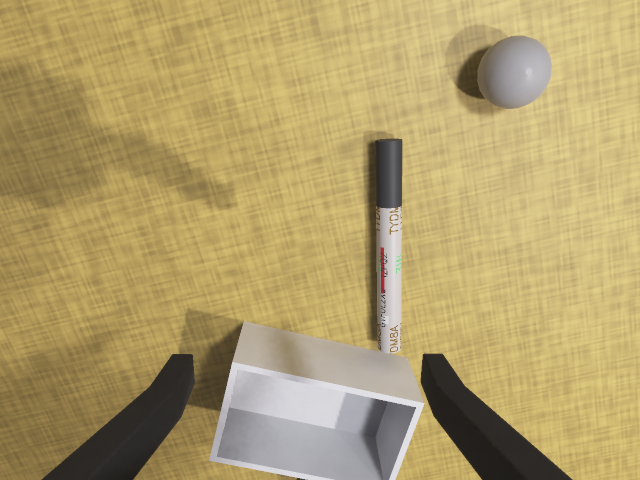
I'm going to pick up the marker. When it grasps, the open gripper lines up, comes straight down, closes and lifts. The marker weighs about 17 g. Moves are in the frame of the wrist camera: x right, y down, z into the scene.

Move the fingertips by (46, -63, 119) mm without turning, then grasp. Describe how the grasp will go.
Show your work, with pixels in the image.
Open fingertips: (317, 216) and (453, 217)
Their height above the table: 8 mm
Way in: clear.
The fingers overlap it by 8 mm from their tips.
Width at the pads: 16 mm
Once gripped, the pads press on it head-on.
Weight: about 17 g
Center of mass: (389, 250), 22 mm horizontally from the middle of where it's gripped
The pads can hold that.
Answer: It's held firmly, and lifts cleanly.

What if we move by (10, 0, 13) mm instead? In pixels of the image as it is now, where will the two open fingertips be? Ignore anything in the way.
(226, 360) and (438, 360)

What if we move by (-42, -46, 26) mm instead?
(112, 246) and (311, 246)

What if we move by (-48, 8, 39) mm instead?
(111, 364) and (299, 364)

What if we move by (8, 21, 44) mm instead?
(235, 387) and (417, 387)
